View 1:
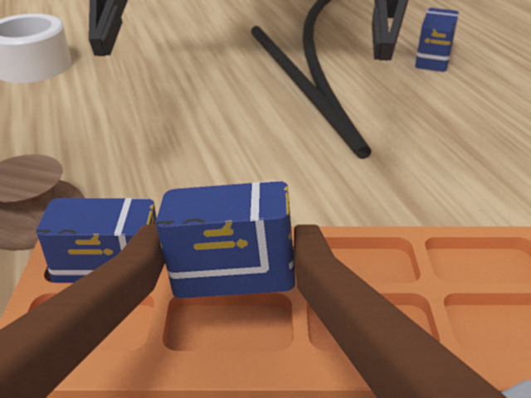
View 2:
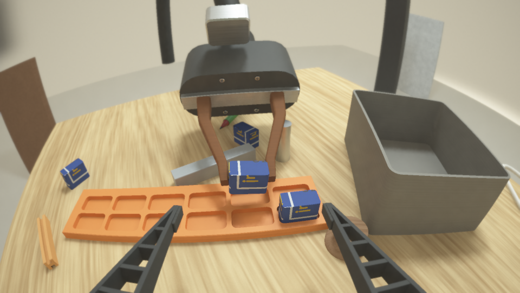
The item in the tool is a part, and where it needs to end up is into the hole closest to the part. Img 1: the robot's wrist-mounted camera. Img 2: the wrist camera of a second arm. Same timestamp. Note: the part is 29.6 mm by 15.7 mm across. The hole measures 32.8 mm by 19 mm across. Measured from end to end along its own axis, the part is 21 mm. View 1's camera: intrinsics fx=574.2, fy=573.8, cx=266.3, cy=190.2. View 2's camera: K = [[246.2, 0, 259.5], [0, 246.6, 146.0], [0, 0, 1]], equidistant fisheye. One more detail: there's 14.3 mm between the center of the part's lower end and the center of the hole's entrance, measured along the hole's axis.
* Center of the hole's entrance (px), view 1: (229, 320)
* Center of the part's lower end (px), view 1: (234, 273)
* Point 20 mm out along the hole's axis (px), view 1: (225, 264)
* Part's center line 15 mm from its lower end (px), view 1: (227, 224)
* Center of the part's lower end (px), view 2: (247, 186)
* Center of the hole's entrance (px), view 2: (249, 196)
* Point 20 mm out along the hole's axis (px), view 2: (249, 179)
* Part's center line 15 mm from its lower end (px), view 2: (248, 173)
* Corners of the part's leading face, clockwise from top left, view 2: (228, 179), (264, 179), (266, 193), (229, 194)
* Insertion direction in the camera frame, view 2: [0.01, 0.83, 0.56]
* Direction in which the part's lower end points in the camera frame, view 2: [-0.09, 0.78, 0.62]
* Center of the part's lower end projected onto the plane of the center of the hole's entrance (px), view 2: (248, 199)
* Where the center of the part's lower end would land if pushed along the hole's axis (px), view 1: (236, 312)

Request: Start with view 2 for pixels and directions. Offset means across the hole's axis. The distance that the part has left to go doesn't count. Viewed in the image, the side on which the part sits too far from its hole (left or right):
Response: Left

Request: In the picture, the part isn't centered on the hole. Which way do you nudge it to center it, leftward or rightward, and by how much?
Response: Rightward, 1.7 mm

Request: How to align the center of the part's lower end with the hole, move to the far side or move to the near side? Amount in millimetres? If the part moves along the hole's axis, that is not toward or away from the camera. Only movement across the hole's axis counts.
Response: 2.7 mm to the far side

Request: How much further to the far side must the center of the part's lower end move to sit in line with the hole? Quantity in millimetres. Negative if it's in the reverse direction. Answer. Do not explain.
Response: 2.7

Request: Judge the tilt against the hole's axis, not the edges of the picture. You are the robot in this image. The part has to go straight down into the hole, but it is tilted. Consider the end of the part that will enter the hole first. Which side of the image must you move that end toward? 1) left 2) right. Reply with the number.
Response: 2

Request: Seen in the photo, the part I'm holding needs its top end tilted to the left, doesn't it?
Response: Yes

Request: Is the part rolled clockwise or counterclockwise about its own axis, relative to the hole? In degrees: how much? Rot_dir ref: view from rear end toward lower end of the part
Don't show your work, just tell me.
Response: 0°

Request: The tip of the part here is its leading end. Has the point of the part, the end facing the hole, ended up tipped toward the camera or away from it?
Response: Away from it
